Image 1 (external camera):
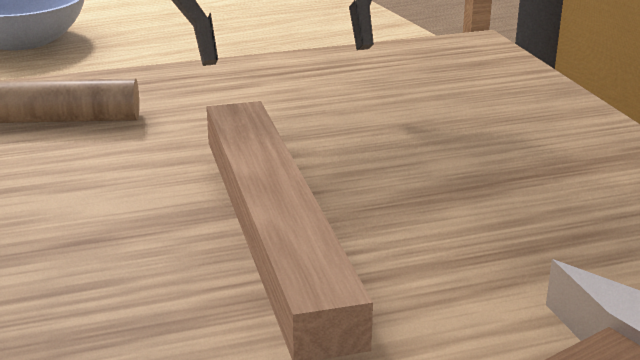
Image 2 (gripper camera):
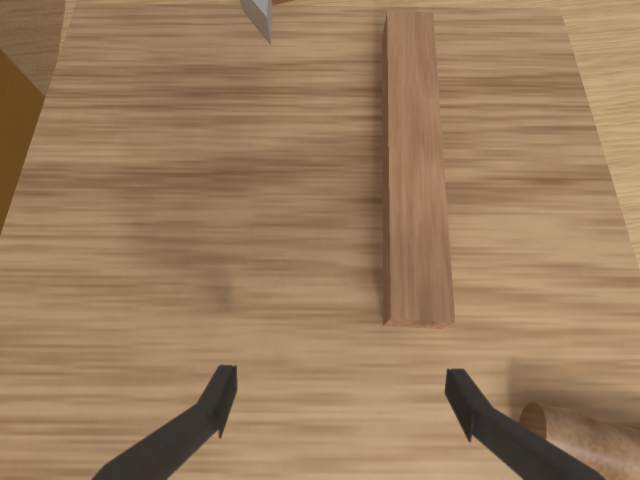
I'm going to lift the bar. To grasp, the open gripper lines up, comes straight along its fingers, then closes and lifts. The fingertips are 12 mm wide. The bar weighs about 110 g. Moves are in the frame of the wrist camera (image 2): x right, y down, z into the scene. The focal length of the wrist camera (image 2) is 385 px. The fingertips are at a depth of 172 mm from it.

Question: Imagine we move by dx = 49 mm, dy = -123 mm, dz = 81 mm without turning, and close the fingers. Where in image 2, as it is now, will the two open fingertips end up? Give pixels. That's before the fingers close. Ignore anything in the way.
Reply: (338, 146) and (479, 149)

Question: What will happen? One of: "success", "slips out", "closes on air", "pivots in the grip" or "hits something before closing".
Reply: success
